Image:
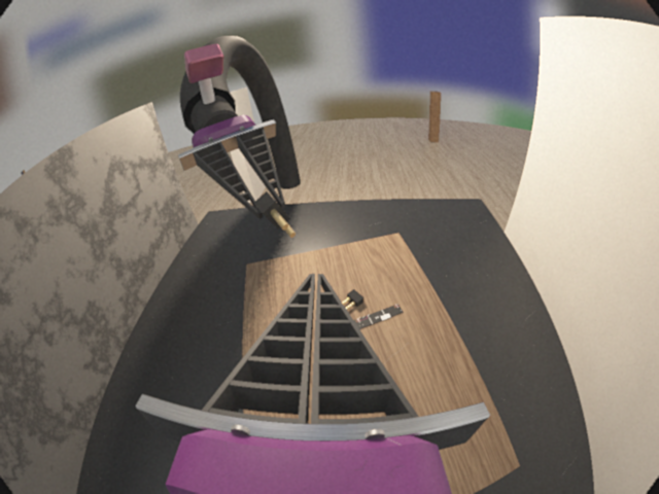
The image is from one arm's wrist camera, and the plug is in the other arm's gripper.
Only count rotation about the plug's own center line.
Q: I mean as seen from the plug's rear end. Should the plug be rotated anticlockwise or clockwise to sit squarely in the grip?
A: anticlockwise
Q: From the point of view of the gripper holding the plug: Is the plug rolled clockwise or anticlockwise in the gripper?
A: clockwise
